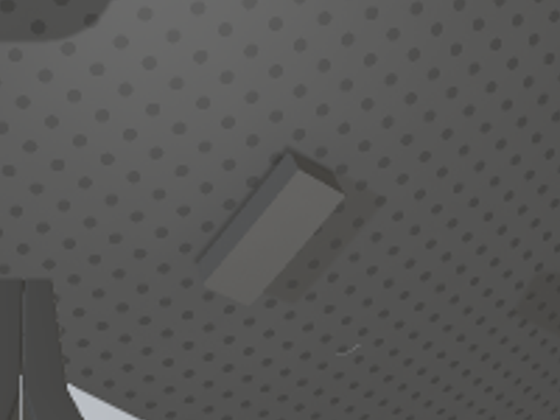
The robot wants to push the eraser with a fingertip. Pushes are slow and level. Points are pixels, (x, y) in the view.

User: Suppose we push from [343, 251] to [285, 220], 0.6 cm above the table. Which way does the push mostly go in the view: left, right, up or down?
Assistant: left

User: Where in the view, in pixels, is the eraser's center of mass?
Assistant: [269, 231]

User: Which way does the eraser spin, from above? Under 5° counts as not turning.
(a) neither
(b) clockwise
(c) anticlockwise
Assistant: c
